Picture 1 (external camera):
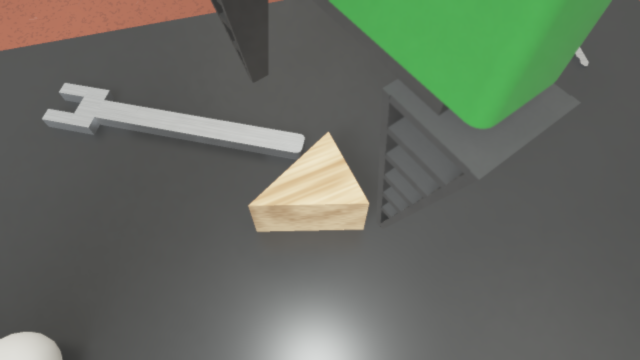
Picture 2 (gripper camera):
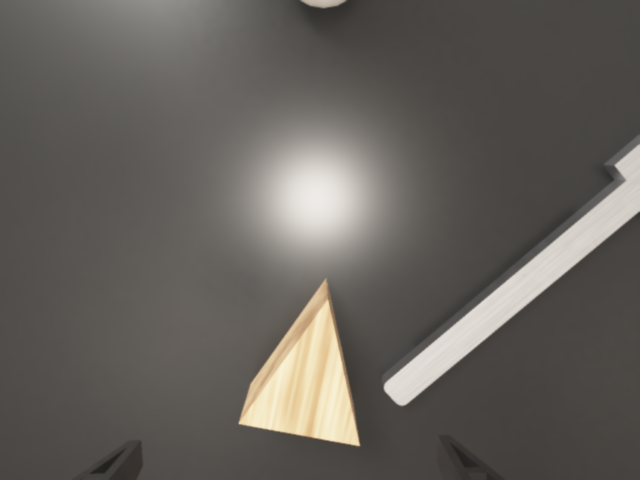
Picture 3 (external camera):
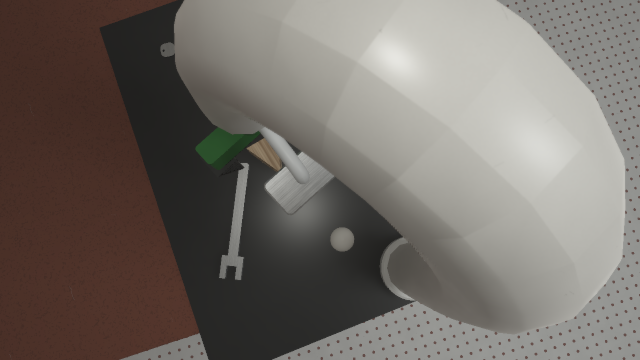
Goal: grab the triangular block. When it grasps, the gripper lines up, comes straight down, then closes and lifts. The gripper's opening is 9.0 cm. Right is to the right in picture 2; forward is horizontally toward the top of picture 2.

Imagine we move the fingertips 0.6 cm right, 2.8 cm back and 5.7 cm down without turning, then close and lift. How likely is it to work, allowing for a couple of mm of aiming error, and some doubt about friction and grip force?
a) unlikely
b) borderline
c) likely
b

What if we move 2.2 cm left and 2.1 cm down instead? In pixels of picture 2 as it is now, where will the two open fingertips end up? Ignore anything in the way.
(99, 417) and (358, 413)

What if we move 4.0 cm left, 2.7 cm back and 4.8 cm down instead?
(89, 445) and (308, 441)

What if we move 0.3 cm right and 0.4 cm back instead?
(151, 464) and (445, 459)

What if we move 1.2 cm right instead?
(180, 452) and (475, 447)

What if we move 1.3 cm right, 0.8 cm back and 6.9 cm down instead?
(228, 377) and (428, 374)

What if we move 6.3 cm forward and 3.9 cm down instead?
(171, 231) and (417, 227)

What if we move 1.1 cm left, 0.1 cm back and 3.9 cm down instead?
(150, 395) and (382, 391)
